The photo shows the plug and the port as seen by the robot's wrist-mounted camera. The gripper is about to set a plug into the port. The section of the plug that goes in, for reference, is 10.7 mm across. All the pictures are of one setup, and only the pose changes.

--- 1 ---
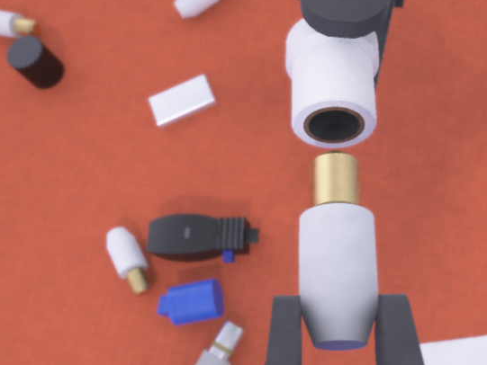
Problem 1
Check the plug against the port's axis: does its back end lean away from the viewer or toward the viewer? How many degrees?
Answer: 0 degrees

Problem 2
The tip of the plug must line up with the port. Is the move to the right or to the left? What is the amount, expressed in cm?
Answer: 0.00 cm
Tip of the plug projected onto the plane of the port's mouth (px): (334, 125)
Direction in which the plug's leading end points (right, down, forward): [-0.02, -0.92, 0.39]

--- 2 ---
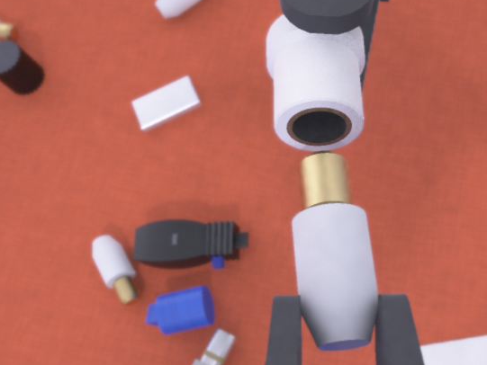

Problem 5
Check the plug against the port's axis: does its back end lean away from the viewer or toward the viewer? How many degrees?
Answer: 0 degrees

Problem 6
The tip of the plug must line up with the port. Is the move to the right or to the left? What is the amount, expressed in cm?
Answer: Left, 0.02 cm
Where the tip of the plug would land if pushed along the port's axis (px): (320, 140)
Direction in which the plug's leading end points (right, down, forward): [-0.11, -0.92, 0.38]

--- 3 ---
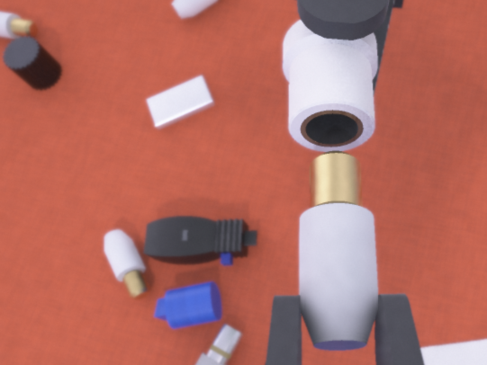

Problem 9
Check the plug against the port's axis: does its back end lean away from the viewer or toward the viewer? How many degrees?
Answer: 0 degrees

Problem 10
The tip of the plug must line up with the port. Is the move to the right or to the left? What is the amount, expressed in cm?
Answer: Left, 0.05 cm
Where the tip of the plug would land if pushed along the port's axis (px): (334, 134)
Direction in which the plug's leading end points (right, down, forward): [-0.02, -0.92, 0.39]

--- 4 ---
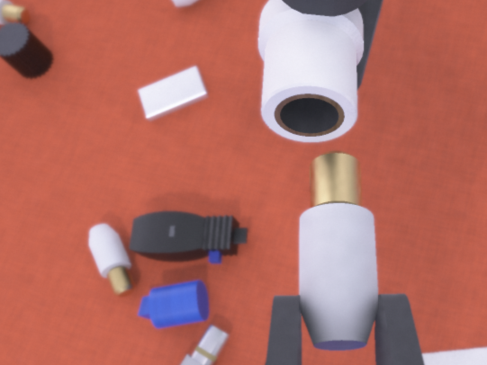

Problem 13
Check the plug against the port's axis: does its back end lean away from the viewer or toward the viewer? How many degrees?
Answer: 0 degrees

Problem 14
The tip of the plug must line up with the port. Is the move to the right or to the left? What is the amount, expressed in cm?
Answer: Left, 0.53 cm
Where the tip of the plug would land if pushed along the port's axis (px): (335, 150)
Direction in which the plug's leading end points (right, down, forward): [-0.02, -0.92, 0.39]

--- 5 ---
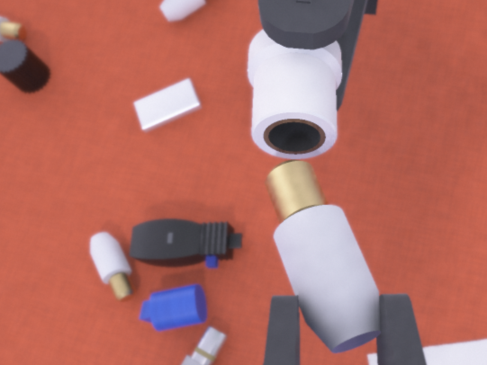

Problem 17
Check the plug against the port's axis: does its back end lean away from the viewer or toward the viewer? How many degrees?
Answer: Toward, 3 degrees

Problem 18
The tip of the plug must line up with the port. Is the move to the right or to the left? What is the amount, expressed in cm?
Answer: Right, 0.16 cm
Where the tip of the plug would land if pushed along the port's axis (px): (287, 139)
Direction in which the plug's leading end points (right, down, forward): [-0.36, -0.85, 0.39]

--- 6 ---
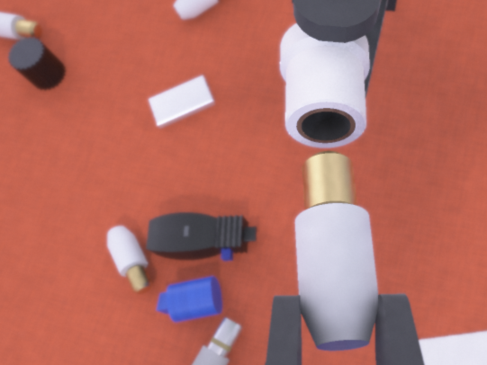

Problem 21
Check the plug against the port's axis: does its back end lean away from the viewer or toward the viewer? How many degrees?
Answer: 0 degrees
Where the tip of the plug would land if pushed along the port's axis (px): (326, 115)
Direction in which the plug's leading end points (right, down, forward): [-0.08, -0.92, 0.39]
